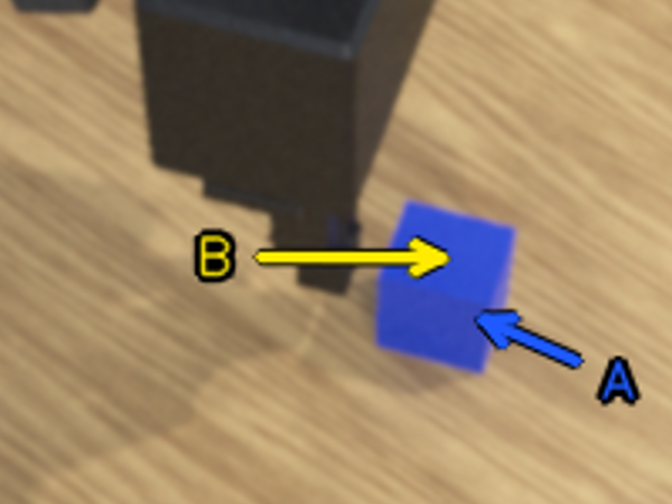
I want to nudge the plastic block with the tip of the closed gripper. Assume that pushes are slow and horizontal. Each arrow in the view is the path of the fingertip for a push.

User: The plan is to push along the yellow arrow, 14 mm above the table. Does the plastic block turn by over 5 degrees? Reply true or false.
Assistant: true
